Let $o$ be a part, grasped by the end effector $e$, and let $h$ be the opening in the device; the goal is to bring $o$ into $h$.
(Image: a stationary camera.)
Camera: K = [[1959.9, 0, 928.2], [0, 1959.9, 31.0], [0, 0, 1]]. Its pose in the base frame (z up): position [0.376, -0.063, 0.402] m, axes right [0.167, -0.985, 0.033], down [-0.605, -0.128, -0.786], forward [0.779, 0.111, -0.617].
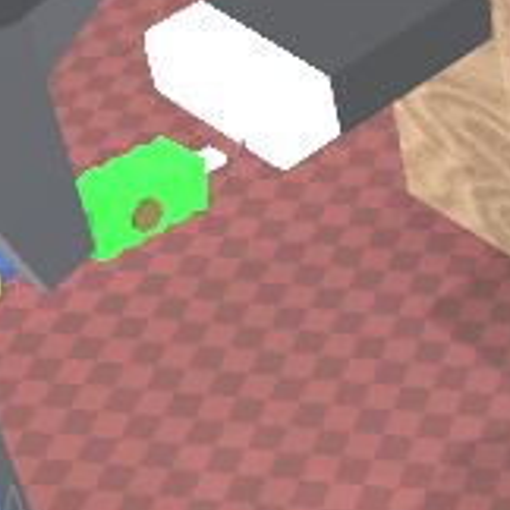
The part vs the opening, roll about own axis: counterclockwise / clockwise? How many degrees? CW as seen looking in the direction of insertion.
Hard to tell from this view: somewhere between 19 deg clockwise and 40 deg counterclockwise. A closer look or another angle would help.

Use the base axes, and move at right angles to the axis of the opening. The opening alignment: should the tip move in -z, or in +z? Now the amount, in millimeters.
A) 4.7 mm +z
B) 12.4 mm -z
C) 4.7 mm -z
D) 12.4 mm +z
C

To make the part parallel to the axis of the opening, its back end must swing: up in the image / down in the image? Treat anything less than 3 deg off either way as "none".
down

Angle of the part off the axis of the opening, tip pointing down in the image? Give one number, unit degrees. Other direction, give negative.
+5

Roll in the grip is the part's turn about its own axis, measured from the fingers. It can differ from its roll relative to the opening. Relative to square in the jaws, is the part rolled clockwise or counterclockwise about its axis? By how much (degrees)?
Can't tell exactly from this view: probably between 48 deg clockwise and 12 deg counterclockwise. I'd look again from closer, or from another side.

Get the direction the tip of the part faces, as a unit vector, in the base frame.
[0.91, -0.37, -0.19]

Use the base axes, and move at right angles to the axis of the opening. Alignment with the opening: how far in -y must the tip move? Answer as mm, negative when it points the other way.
-7.1

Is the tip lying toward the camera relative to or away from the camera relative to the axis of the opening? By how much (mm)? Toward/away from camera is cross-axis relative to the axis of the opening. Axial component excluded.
toward, 9.0 mm

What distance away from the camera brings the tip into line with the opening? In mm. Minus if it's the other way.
+9.0

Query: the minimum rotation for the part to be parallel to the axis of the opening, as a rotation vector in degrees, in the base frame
[-5, -10, -5]

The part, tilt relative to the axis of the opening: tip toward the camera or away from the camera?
away

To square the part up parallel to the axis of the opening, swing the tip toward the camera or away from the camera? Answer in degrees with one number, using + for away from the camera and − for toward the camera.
-11

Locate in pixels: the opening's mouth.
[241, 129]

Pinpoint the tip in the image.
[218, 154]

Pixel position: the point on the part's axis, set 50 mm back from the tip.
[29, 249]

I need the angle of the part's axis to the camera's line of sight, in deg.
57 deg

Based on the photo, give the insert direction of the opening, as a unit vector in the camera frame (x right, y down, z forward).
[0.59, -0.48, 0.64]

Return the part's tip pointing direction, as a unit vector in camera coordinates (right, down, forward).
[0.51, -0.35, 0.79]

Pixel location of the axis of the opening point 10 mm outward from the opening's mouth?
[206, 151]

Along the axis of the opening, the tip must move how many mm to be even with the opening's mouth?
11.6 mm

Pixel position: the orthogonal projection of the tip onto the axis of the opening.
[200, 155]

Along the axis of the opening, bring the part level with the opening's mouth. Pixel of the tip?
[259, 128]
